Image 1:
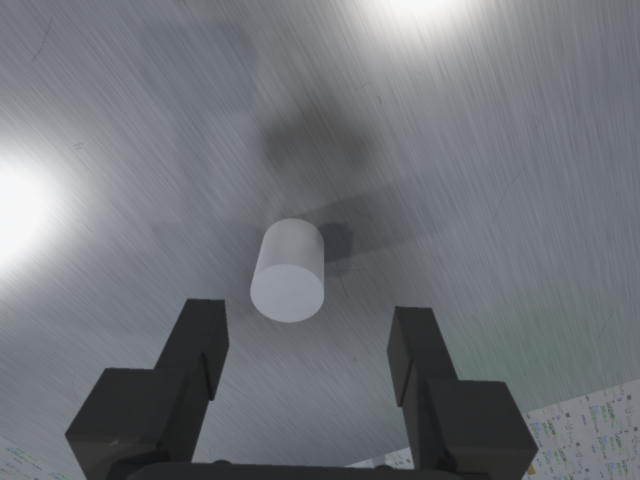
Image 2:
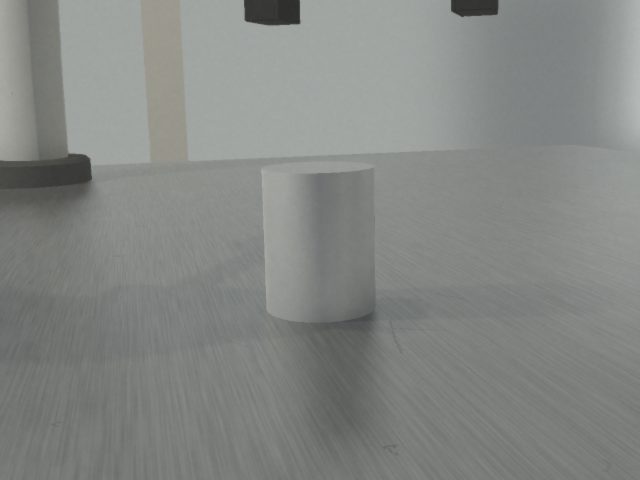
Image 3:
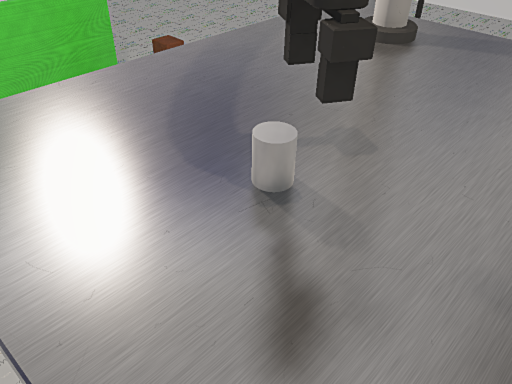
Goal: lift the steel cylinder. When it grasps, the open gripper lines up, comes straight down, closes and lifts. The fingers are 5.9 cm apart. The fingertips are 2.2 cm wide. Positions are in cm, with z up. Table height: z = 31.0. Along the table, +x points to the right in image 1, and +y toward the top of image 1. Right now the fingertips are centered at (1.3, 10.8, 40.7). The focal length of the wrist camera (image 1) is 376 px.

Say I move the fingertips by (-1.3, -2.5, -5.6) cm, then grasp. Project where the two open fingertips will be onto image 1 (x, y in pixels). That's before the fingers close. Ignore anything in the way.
(231, 284) and (344, 288)

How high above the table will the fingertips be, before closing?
4.1 cm

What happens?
It's held firmly, and lifts cleanly.

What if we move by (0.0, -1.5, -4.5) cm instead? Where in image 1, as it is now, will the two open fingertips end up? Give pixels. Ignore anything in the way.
(251, 281) and (372, 285)

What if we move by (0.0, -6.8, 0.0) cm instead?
(246, 435) and (376, 439)

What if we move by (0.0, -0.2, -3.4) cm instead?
(244, 272) and (378, 277)

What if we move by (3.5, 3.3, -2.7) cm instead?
(325, 208) and (480, 215)

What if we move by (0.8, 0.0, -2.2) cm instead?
(258, 285) and (401, 291)

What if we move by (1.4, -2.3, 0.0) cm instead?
(271, 367) and (421, 372)

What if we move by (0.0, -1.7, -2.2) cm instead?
(243, 317) and (378, 322)

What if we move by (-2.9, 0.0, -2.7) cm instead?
(172, 278) and (311, 283)
